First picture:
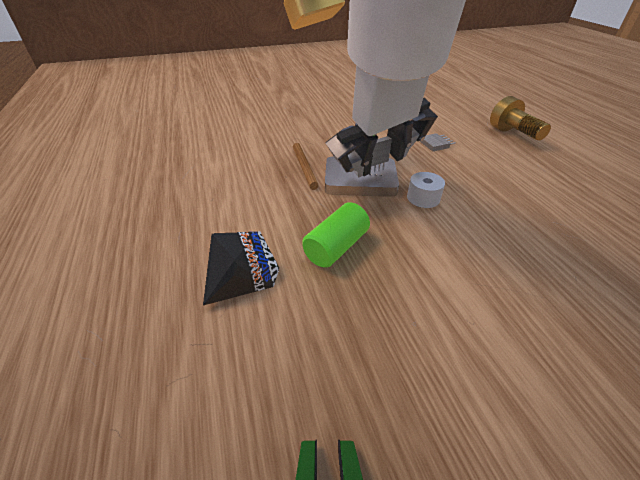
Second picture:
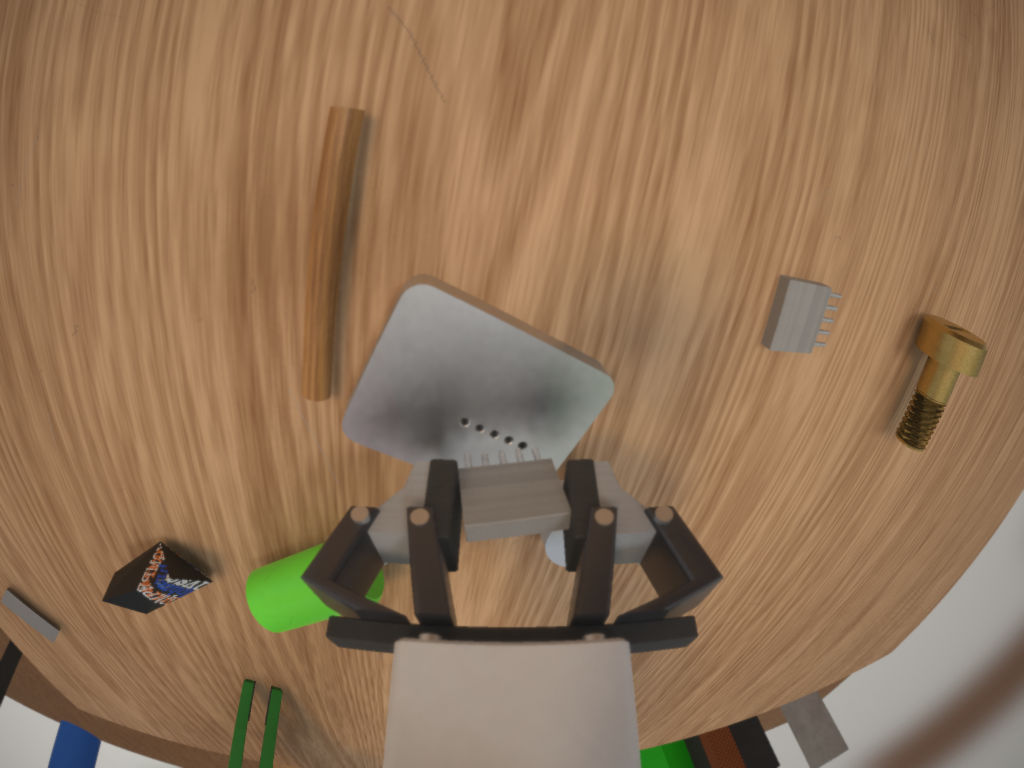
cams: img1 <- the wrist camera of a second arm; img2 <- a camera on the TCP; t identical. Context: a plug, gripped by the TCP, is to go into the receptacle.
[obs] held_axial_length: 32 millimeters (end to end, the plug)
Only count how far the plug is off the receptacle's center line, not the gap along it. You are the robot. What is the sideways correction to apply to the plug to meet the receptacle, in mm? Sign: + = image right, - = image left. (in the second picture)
-1 mm
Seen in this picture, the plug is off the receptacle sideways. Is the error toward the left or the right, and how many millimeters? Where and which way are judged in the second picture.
Toward the right, 1 mm
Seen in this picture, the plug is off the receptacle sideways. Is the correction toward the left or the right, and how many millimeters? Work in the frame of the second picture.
Toward the left, 1 mm
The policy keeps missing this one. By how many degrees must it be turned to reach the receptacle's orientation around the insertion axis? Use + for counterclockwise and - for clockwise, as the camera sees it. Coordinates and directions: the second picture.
-32°
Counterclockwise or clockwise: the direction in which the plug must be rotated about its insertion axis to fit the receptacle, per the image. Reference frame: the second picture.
clockwise
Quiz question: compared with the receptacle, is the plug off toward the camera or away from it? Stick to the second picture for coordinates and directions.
Away from it
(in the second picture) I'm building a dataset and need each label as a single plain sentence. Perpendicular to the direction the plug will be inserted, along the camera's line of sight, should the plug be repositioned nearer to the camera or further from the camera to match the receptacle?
It should be repositioned nearer to the camera.
